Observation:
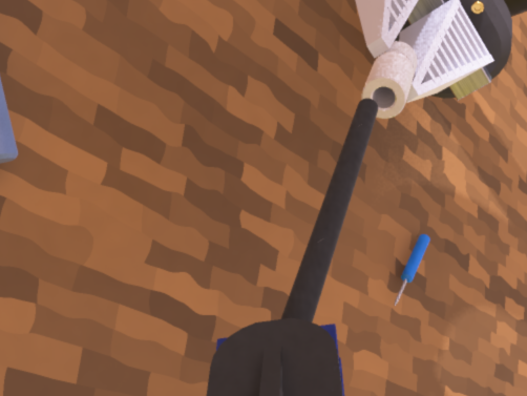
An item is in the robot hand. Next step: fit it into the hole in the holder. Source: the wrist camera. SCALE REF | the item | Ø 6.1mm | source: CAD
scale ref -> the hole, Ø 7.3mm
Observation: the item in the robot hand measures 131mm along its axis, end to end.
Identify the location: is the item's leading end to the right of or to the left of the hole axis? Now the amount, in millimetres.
Left, 3.5 mm
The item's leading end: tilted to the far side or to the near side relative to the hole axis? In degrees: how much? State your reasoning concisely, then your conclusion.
Leading end at (367, 108)
50 mm back along its center line: (337, 198)
If it were straight, that would be at (334, 195)
The difference has a component of 1.0 px to the far side
At about 3.51 px/mm, that's 1.0 / 3.51 = 0.3 mm
Its back end leans asin(0.3 / 50) = 0° that way
Answer: 0 degrees
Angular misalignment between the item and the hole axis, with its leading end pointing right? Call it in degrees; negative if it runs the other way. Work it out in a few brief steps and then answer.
Leading end at (367, 108)
50 mm back along its center line: (337, 198)
If it were straight, that would be at (334, 195)
The difference has a component of 4.1 px right
At about 4.12 px/mm, that's 4.1 / 4.12 = 1.0 mm
Its back end leans asin(1.0 / 50) = 1° that way, so its leading end points left
Answer: -1
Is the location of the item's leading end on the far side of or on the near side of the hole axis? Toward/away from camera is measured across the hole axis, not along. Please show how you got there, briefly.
Leading end at (367, 108), hole at (383, 98)
Gap along the axis ≈ 21.9 mm
Pushed straight in, it lands at (379, 78)
Its miss has a component of 17.4 px to the near side
Scale that way ≈ 3.03 px/mm
Offset = 17.4 / 3.03 = 5.7 mm
Answer: Near side
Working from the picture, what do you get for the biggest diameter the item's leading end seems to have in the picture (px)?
21 px
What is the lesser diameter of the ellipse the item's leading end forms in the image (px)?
19 px
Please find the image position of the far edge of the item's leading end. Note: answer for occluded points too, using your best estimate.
(364, 117)
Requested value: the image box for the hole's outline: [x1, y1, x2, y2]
[372, 87, 395, 109]
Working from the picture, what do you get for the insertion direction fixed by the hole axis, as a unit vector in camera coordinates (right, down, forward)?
[0.25, -0.62, 0.74]
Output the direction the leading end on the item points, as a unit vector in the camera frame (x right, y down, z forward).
[0.23, -0.63, 0.74]
